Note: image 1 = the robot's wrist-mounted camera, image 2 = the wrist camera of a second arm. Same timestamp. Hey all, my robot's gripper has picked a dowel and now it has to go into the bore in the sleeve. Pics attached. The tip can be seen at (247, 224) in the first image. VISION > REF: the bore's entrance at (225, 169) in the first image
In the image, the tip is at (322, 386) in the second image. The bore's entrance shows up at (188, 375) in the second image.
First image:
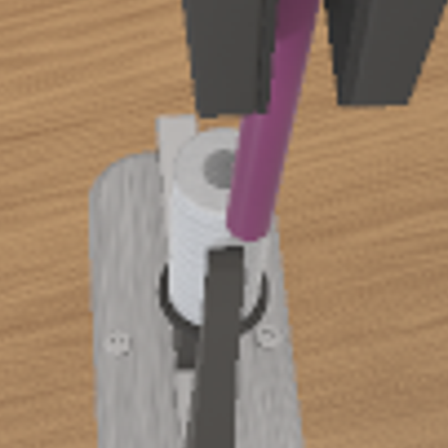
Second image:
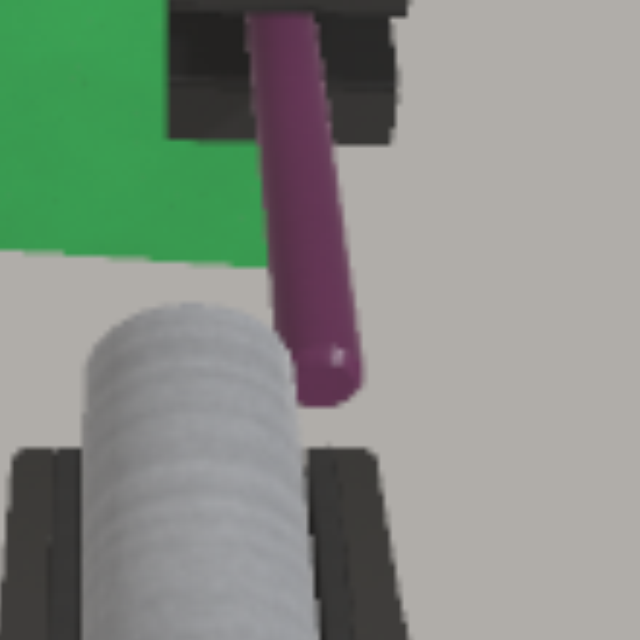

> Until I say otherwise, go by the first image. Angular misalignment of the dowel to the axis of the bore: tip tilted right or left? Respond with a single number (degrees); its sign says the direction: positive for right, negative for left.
-2
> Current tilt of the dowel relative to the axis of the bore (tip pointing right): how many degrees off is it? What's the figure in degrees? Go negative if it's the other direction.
-2
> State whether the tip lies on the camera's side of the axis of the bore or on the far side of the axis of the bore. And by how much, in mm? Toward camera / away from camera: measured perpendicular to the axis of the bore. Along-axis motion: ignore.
camera's side, 8.3 mm
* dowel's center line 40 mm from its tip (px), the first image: (285, 25)
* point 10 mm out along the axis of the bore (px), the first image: (229, 125)
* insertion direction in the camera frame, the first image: [0.05, 0.49, 0.87]
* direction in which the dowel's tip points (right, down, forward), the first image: [0.03, 0.49, 0.87]
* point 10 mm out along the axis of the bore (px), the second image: (183, 269)
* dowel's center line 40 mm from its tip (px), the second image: (282, 39)
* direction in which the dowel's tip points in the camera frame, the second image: [-0.01, 0.67, -0.74]
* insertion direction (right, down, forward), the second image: [0.00, 0.69, -0.73]
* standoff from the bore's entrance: 0.9 mm
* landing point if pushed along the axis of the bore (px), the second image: (323, 396)
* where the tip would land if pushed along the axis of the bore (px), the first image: (247, 228)
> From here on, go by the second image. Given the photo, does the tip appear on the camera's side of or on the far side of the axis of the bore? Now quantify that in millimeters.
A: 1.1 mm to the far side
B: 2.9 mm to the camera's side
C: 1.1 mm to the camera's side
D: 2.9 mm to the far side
D
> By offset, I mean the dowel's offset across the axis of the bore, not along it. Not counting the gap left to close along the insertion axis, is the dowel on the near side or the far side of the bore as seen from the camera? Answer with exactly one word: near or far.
far
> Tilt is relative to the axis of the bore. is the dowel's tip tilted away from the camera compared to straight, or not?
no
